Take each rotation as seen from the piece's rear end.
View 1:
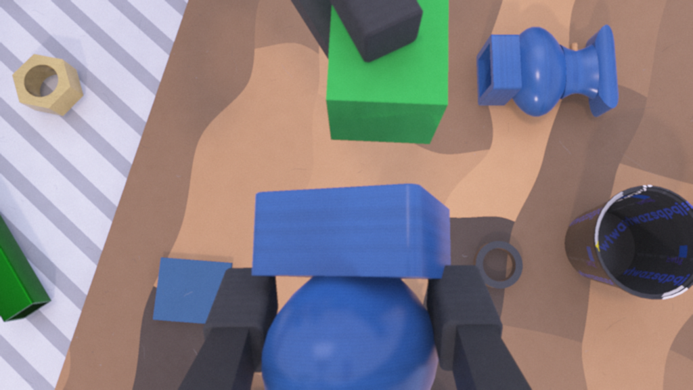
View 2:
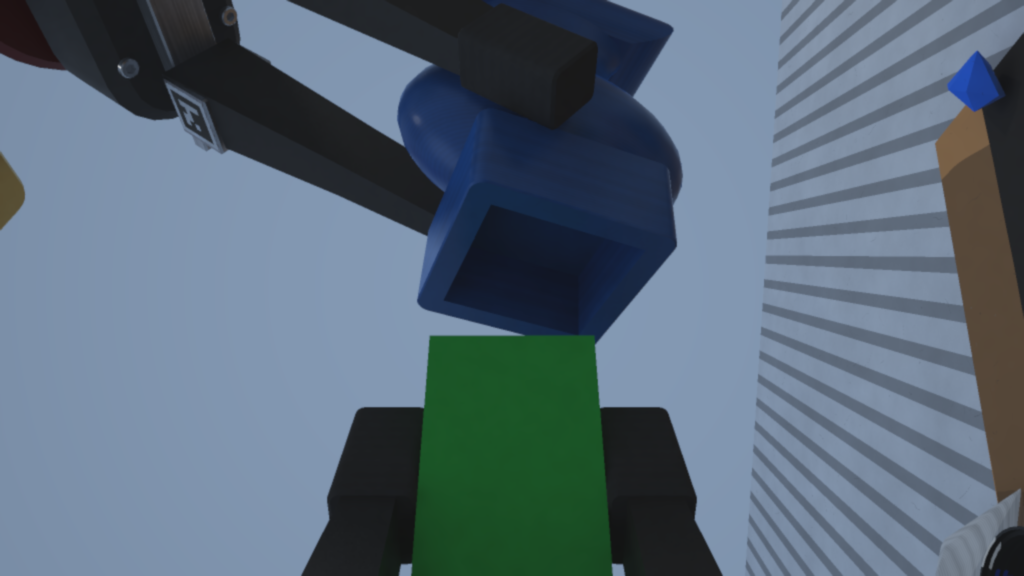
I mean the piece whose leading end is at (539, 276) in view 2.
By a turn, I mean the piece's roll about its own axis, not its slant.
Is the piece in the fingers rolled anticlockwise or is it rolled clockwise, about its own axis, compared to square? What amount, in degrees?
anticlockwise, 20°
